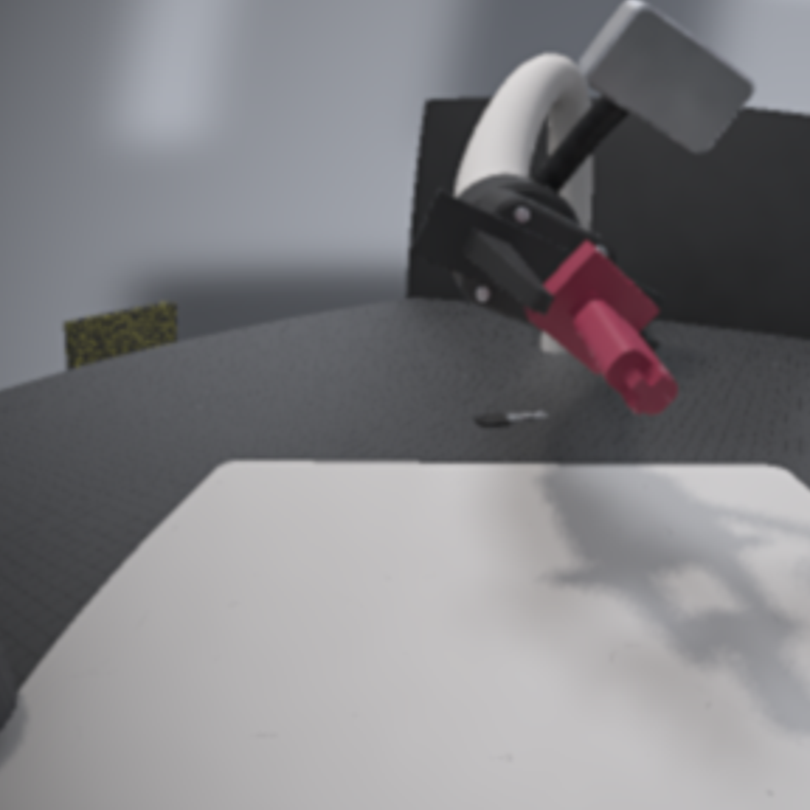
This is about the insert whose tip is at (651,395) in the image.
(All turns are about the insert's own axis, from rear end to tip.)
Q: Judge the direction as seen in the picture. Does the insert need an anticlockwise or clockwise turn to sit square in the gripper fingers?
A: anticlockwise
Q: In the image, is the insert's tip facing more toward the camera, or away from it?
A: toward
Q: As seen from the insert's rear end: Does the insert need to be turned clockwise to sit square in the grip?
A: yes
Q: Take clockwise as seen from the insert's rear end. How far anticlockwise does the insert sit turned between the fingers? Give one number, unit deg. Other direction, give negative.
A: 16
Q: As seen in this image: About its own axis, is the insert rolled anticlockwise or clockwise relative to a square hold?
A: clockwise
